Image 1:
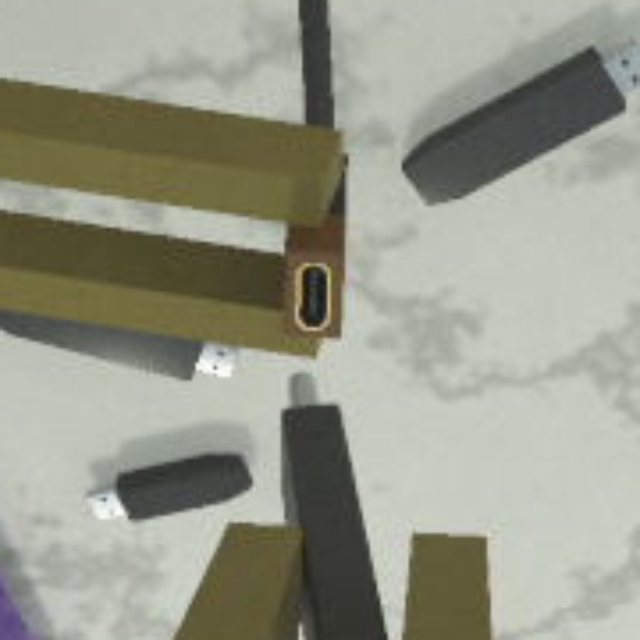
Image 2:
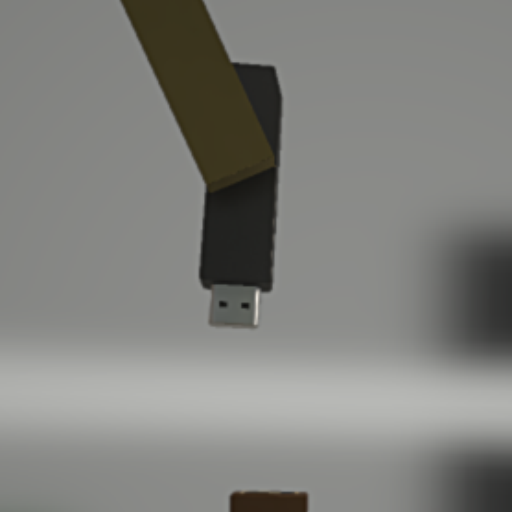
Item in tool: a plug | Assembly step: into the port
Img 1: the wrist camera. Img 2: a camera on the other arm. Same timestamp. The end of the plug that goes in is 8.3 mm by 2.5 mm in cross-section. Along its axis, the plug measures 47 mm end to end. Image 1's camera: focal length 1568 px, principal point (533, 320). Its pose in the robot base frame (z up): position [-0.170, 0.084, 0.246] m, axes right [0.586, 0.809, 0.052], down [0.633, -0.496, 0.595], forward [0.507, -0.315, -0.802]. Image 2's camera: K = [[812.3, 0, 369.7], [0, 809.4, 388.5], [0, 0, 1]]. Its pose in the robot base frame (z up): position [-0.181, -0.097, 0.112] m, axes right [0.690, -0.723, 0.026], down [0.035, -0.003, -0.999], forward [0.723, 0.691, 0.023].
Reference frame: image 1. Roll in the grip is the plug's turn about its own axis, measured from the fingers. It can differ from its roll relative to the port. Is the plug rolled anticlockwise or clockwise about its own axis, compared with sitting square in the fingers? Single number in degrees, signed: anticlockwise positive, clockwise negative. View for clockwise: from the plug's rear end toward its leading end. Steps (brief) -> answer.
Across its leading end, its midline runs from (288, 403) to (313, 401)
Square in the fingers, that would run from (288, 403) to (313, 401)
So it's rolled about 0°
So: 0

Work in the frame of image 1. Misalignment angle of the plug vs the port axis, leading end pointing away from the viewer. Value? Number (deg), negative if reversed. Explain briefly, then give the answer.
If it were straight, the plug would be seen about 40° from end-on
It's seen about 41° from end-on
Its rear end leans 41 - 40 = 1° away from the viewer, so its leading end points toward the viewer
So: -1

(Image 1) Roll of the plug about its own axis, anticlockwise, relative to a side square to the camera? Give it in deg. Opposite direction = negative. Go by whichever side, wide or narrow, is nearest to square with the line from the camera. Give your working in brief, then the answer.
Across its leading end, its midline runs from (288, 403) to (313, 401)
Square to the camera, that would run from (288, 404) to (313, 399)
So it's rolled about 8° clockwise
So: -8

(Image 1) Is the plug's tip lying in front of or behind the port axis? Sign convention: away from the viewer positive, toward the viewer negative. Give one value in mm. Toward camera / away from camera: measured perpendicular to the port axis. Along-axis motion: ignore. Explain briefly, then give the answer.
Image 1: leading end at (301, 402), port at (313, 296)
Image 2: leading end at (233, 326), port at (270, 492)
Let g be the gap along the axis, d the offset away from image 1's camera, and s the offset to the right in image 1
s ≈ -0.6 mm
In image 1 it looks 10.5 mm out along the axis: 0.58 g + 0.81 d = 10.5
In image 2 it looks 27.3 mm out along the axis: 1.0 g - 0.01 d + 0.08 s = 27.3
Solving: g = 27.3 mm, d = -6.6 mm
So: -6.6

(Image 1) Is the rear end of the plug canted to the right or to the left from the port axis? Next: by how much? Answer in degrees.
9° right

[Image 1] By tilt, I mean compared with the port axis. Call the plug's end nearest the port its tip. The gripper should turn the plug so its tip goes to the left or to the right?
So the tip goes to the right.
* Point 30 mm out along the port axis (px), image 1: (303, 470)
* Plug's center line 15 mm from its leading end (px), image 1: (320, 507)
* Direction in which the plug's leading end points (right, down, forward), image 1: [-0.23, -0.61, 0.76]
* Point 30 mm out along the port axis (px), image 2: (275, 312)
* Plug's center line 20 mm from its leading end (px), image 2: (240, 214)
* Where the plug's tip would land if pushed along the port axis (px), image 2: (228, 492)
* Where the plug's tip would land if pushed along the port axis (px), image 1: (310, 247)
